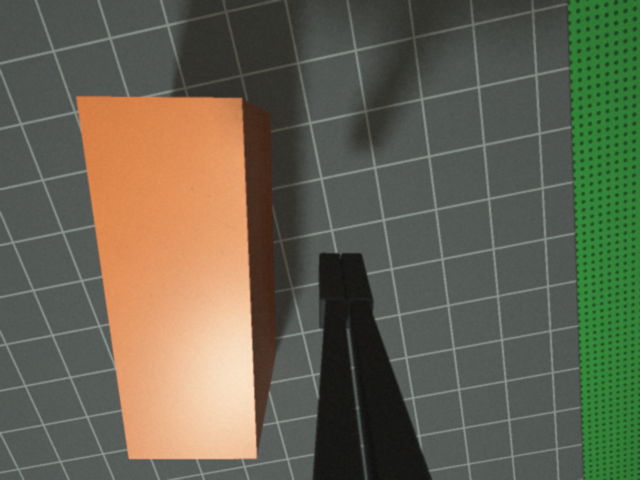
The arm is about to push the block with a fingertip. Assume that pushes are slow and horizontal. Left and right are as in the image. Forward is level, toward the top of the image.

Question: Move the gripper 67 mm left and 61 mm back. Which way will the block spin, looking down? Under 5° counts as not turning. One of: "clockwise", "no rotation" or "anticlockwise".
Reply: clockwise

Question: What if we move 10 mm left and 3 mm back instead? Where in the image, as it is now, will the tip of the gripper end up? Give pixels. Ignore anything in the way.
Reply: [315, 274]

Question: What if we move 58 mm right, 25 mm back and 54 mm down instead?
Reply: [438, 276]

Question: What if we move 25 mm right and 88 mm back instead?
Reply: [391, 447]

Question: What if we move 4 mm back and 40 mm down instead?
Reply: [335, 248]

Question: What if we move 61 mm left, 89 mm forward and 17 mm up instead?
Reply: [145, 0]

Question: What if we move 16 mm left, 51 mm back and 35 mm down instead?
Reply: [303, 337]
